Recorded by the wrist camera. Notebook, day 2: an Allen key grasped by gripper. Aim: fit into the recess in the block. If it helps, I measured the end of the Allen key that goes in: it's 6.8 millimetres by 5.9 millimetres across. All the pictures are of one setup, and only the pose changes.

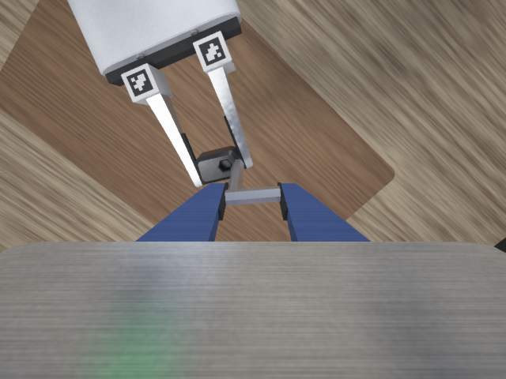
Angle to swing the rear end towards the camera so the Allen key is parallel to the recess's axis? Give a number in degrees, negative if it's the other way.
-0.5

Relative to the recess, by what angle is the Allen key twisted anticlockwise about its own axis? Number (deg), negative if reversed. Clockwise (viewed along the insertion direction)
-9.0

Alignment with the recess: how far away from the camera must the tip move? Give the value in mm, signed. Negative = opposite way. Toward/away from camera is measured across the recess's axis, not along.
4

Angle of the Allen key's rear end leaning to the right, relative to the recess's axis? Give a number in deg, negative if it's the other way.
0.5

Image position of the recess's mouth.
(225, 166)

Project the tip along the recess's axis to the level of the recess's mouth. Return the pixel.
(238, 163)

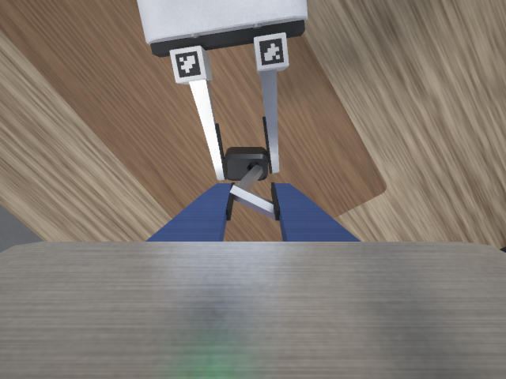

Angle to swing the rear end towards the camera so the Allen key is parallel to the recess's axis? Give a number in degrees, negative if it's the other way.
-12.1

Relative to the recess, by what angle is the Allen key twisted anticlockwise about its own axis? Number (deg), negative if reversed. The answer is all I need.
-23.8

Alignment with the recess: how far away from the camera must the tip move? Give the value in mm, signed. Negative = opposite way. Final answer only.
-1

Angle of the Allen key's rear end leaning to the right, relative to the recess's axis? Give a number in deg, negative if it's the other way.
-9.0

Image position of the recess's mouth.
(253, 168)

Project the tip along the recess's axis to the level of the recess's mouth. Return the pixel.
(257, 169)

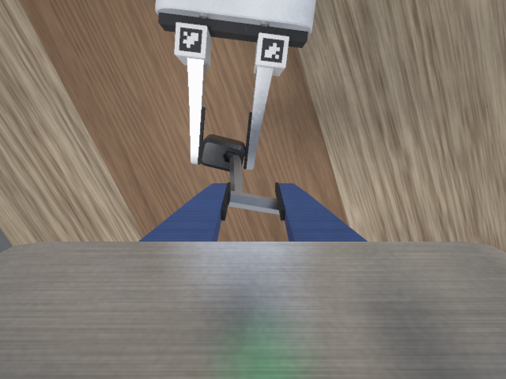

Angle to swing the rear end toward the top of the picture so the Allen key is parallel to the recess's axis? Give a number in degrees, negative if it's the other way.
3.6

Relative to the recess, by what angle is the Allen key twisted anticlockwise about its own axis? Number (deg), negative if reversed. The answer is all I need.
2.0

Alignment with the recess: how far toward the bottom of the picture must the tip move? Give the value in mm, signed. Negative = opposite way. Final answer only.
-1

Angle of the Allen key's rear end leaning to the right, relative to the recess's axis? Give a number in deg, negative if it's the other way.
3.9

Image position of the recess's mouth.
(229, 157)

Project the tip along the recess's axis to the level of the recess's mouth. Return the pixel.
(235, 158)

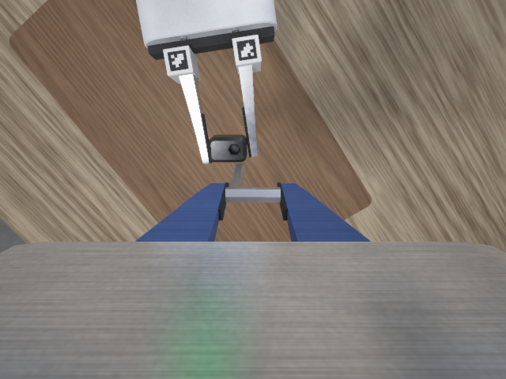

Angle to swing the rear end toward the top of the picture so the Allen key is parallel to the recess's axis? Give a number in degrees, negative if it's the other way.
-2.1

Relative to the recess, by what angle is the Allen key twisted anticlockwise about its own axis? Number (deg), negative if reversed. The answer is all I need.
-0.4

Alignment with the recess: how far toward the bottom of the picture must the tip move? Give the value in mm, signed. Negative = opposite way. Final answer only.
-6

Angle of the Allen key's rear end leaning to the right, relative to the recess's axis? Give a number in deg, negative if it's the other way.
-0.1

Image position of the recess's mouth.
(234, 149)

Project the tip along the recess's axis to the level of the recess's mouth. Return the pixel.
(241, 157)

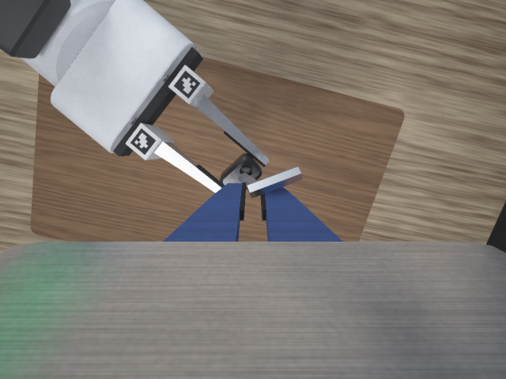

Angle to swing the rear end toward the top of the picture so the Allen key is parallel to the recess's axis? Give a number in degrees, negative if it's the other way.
-7.2

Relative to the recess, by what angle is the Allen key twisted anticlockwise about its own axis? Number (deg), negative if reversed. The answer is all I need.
-22.9

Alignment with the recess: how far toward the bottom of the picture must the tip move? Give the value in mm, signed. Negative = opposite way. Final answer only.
-1

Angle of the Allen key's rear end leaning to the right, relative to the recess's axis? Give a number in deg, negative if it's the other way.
4.0

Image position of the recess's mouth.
(246, 172)

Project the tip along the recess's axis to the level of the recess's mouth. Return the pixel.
(243, 174)

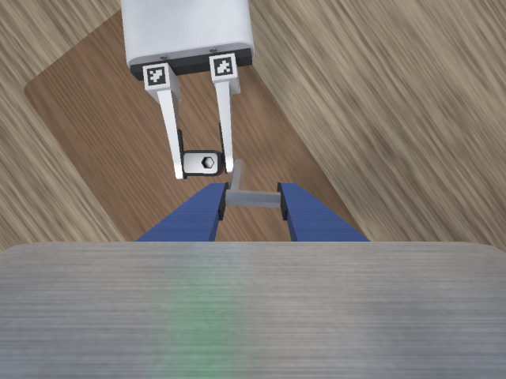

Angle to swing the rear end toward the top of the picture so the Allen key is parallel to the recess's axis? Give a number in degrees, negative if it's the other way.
14.9

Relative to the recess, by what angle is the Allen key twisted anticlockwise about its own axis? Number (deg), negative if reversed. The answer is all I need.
-3.4

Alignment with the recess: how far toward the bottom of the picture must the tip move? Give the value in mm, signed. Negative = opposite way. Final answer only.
-1

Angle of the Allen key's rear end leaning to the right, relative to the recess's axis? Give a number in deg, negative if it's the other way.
2.3

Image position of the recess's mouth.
(207, 162)

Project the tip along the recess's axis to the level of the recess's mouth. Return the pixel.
(241, 163)

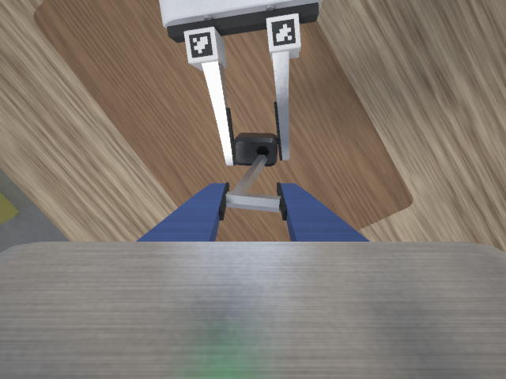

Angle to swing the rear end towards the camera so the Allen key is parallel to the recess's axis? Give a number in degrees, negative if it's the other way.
4.4

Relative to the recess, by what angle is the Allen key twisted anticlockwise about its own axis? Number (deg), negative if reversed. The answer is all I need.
0.6

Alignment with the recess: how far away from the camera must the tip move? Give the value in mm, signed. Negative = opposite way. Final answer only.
-4

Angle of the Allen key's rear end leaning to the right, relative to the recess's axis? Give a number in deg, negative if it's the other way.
-7.1

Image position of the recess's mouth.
(262, 152)

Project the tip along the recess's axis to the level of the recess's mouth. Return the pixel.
(262, 159)
